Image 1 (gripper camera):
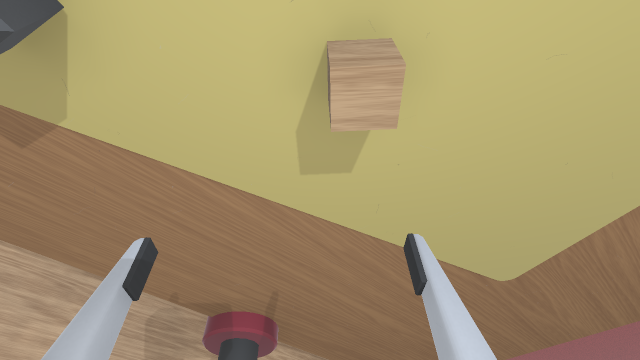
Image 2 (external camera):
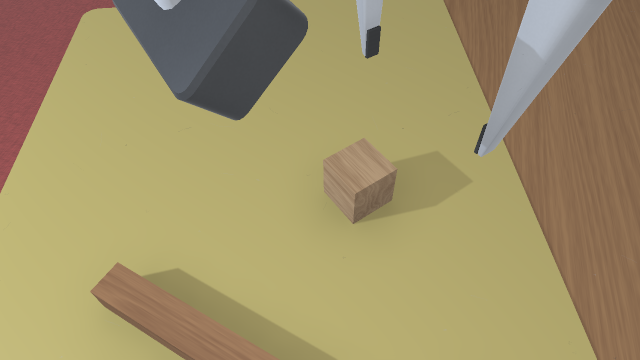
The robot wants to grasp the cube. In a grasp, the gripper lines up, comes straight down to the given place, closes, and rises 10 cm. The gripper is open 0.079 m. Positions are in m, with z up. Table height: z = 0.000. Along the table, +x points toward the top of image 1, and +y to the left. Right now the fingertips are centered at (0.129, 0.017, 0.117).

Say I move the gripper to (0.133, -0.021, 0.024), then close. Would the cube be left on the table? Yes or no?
No

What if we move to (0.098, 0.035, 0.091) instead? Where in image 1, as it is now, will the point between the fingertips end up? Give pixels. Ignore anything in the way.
(248, 237)

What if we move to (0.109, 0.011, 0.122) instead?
(300, 286)

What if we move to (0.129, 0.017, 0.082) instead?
(286, 170)

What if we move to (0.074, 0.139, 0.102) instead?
(23, 294)

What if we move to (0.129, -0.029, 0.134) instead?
(440, 284)

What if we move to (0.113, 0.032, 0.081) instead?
(255, 196)

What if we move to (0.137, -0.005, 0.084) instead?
(343, 155)

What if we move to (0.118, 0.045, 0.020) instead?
(244, 113)
